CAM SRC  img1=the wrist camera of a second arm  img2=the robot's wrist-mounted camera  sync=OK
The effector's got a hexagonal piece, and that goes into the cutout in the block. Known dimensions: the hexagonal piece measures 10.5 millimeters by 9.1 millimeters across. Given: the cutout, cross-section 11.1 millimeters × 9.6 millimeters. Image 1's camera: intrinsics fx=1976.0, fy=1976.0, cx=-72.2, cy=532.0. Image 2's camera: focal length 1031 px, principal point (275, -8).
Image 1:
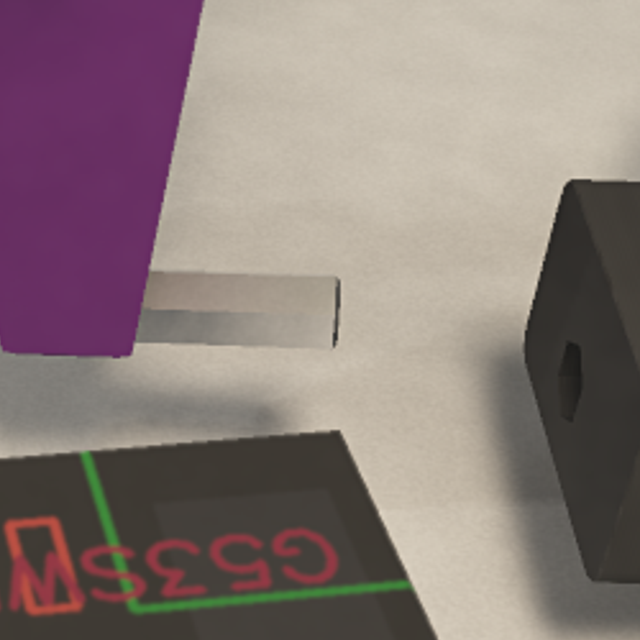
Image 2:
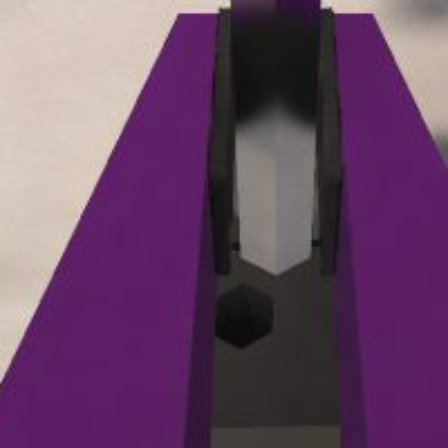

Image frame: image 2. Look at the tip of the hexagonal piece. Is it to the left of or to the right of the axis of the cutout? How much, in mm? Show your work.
Tip at (275, 242), cutout at (242, 315)
Gap along the axis ≈ 28.6 mm
Pushed straight in, it lands at (293, 335)
Its miss has a component of 45.6 px right
Scale that way ≈ 6.49 px/mm
Offset = 45.6 / 6.49 = 7.0 mm
Answer: Right, 7.0 mm
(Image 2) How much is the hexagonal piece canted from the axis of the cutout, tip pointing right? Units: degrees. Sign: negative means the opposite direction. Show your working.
Tip at (275, 242)
30 mm back along its center line: (275, 92)
If it were straight, that would be at (249, 108)
The difference has a component of 29.4 px right
At about 8.9 px/mm, that's 29.4 / 8.9 = 3.3 mm
Its back end leans asin(3.3 / 30) = 6° that way, so its tip points left
Answer: -6
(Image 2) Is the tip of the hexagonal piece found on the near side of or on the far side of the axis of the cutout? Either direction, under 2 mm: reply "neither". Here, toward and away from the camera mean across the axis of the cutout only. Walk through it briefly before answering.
Image 2: tip at (275, 242), cutout at (242, 315)
Image 1: tip at (338, 311), cutout at (569, 381)
Let g be the gap along the axis, d the offset away from image 2's camera, and s the offset to the right in image 2
s ≈ 7.0 mm
In image 2 it looks 7.6 mm out along the axis: 0.44 g + 0.9 d - 0.04 s = 7.6
In image 1 it looks 28.7 mm out along the axis: 0.96 g + 0.11 d + 0.25 s = 28.7
Solving: g = 28.7 mm, d = -5.3 mm
Answer: Near side
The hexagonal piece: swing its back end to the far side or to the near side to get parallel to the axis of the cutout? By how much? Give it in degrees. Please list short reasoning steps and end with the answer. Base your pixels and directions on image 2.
Tip at (275, 242)
30 mm back along its center line: (275, 92)
If it were straight, that would be at (249, 108)
The difference has a component of 10.8 px to the far side
At about 7.14 px/mm, that's 10.8 / 7.14 = 1.5 mm
Its back end leans asin(1.5 / 30) = 3° that way, so its tip points to the near side
Answer: Near side, 3°
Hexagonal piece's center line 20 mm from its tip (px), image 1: (180, 306)
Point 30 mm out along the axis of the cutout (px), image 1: (329, 372)
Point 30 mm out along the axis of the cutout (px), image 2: (215, 216)
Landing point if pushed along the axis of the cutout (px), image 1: (564, 320)
